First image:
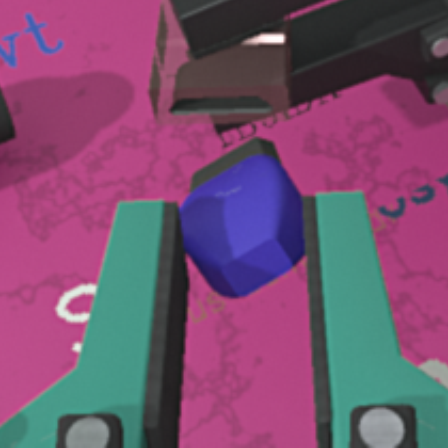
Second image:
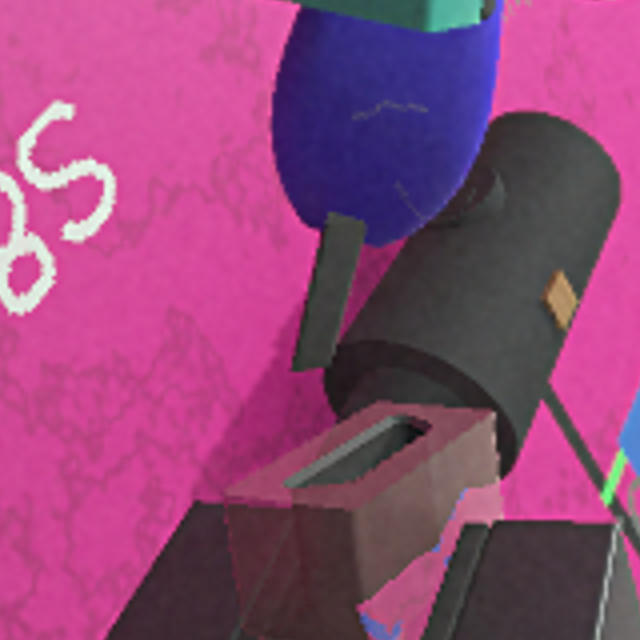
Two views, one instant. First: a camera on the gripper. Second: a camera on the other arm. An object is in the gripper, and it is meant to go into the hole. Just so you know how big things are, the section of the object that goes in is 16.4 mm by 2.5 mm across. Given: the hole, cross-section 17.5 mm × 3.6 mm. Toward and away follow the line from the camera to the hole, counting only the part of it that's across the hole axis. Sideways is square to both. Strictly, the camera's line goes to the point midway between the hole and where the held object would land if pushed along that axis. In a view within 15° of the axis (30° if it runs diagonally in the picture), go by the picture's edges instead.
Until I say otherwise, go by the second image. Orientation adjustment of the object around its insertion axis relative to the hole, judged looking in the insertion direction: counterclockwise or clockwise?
clockwise
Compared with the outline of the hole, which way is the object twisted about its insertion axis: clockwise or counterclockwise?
It's twisted counterclockwise.
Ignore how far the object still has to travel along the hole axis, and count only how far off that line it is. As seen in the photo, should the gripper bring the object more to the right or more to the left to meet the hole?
It should bring it more to the right.
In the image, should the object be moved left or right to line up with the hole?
Right
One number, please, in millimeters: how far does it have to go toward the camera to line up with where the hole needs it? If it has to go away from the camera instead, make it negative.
-1 mm
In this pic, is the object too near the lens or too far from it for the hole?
Too near
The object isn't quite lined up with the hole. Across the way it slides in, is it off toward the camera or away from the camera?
toward
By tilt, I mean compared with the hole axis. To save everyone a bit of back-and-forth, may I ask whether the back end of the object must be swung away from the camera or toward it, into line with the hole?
Away
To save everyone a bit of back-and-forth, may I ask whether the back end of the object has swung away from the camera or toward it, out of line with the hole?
Toward
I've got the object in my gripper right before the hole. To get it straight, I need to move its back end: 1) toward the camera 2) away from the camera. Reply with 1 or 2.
2
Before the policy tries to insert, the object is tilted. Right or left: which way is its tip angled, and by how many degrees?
Left, 16 degrees
